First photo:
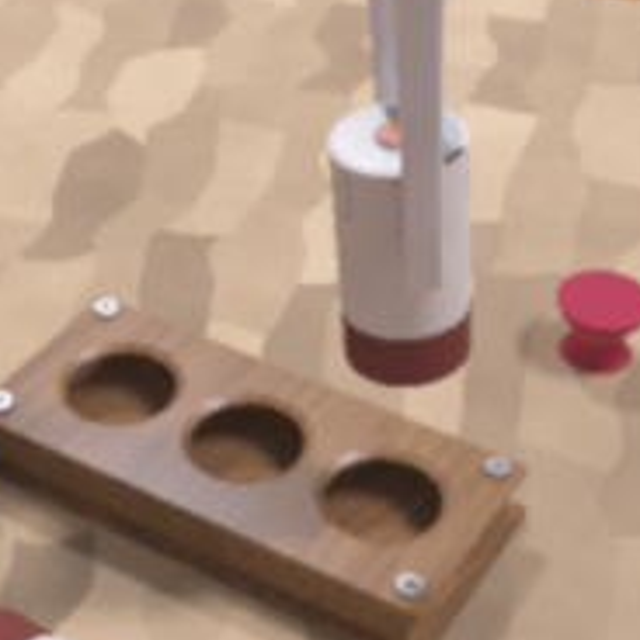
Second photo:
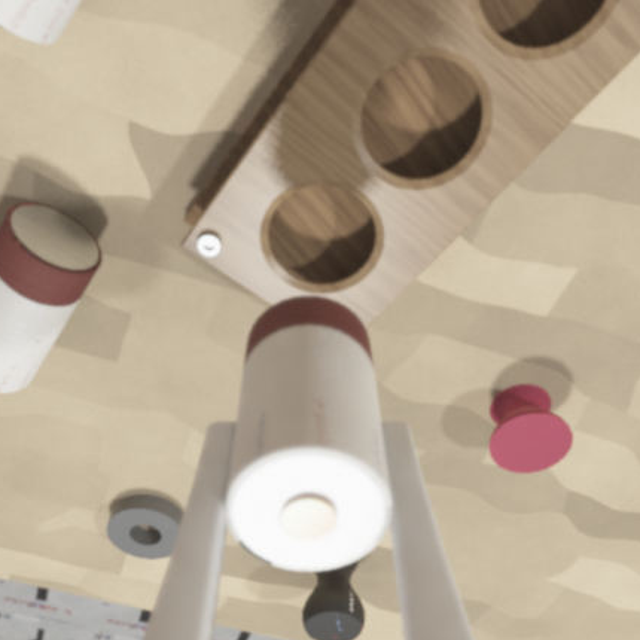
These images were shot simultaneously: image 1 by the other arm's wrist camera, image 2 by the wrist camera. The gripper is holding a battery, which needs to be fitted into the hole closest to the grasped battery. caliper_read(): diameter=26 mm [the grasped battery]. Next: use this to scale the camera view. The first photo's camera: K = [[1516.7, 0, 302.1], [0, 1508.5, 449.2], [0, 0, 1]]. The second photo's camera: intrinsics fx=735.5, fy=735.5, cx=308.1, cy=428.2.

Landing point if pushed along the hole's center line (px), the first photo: (394, 500)
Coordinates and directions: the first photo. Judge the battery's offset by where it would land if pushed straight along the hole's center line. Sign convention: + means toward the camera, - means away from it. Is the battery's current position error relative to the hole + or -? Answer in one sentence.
The error is +.
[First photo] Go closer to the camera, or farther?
Farther.
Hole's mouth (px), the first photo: (383, 495)
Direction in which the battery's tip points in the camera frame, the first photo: [0.08, 0.73, 0.67]
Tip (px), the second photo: (308, 350)
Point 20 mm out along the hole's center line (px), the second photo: (320, 280)
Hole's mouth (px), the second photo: (321, 239)
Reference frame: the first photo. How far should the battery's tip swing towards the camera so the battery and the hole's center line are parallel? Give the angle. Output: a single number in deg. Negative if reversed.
-1
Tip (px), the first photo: (407, 348)
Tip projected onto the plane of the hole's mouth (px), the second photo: (314, 247)
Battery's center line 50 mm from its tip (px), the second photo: (308, 515)
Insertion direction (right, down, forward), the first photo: [-0.02, 0.72, 0.69]
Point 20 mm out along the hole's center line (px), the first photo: (388, 431)
